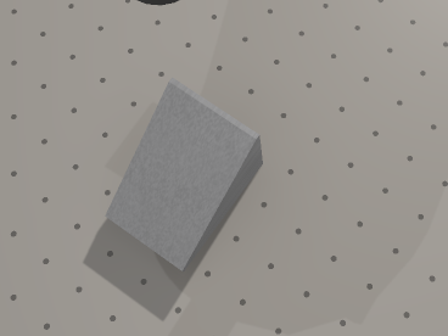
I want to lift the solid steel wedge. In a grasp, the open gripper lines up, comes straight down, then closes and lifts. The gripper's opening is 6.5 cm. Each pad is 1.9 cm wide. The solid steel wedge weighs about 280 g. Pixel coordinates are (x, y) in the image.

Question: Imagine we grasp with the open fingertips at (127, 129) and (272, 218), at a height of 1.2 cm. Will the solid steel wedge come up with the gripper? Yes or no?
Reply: Yes
